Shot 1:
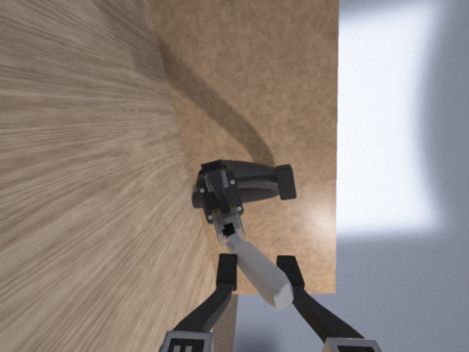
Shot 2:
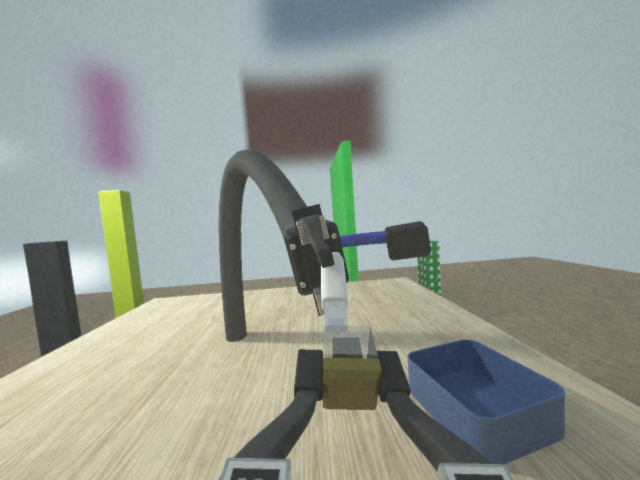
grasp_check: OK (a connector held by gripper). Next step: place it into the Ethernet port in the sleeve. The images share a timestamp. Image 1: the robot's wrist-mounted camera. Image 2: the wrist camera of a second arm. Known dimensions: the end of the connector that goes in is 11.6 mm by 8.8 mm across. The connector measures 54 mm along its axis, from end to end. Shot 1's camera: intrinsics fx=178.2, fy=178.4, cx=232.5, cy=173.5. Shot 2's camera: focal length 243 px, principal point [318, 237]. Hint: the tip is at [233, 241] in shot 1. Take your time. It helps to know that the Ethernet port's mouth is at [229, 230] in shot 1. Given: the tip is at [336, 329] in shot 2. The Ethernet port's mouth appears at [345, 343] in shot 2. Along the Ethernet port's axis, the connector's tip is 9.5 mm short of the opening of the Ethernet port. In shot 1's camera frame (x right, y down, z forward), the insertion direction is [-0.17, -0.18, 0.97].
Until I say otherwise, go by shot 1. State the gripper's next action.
Swing the connector's rear end 16° to the left, pivoting on its tip. Move the connector 4.0 mm toward the viewer. Then slide it straight in.
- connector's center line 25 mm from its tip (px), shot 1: [250, 261]
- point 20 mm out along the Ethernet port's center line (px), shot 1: [234, 245]
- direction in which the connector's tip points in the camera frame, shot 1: [-0.42, -0.12, 0.90]
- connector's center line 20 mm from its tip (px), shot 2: [334, 297]
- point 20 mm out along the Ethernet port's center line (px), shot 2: [342, 315]
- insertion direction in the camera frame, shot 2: [-0.02, 0.37, -0.93]
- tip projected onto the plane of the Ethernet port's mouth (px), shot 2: [337, 343]
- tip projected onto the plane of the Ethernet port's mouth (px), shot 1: [231, 235]
